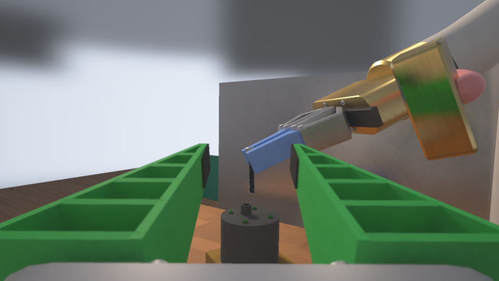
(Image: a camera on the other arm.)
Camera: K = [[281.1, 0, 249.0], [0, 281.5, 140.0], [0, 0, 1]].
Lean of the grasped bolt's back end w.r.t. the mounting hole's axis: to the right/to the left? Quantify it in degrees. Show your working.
Tip at (251, 193)
30 mm back along its center line: (251, 159)
If it were straight, that would be at (252, 159)
The difference has a component of 1.0 px to the left
At about 1.12 px/mm, that's 1.0 / 1.12 = 0.9 mm
Its back end leans asin(0.9 / 30) = 2° that way, so its tip points to the right
=> left, 2°
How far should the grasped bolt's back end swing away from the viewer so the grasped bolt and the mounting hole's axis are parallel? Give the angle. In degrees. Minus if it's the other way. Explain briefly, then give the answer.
If it were straight, the grasped bolt would be seen about 75° from end-on
It's seen about 86° from end-on
Its back end leans 86 - 75 = 11° away from the viewer, so its tip points toward the viewer
=> -11
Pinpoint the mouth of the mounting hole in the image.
(246, 204)
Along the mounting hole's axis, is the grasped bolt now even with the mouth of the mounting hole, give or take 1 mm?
no
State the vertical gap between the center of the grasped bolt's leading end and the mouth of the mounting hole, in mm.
11.4 mm
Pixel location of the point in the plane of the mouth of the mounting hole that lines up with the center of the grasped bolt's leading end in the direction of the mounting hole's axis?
(251, 205)
